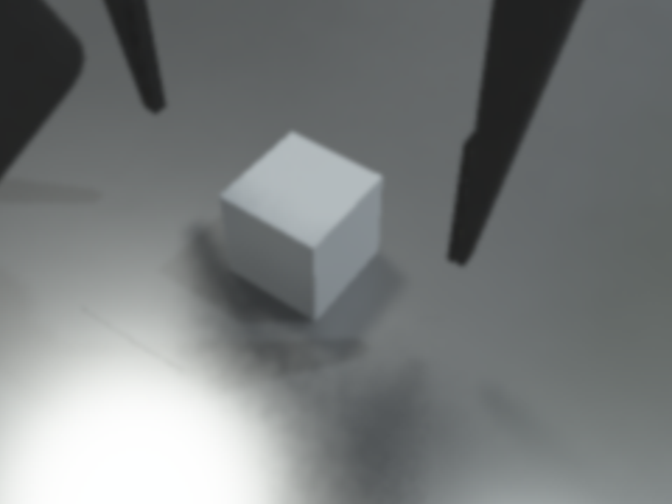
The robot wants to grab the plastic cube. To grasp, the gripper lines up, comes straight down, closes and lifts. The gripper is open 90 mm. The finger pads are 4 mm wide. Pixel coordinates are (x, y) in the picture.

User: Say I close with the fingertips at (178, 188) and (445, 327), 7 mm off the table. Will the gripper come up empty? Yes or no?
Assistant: No
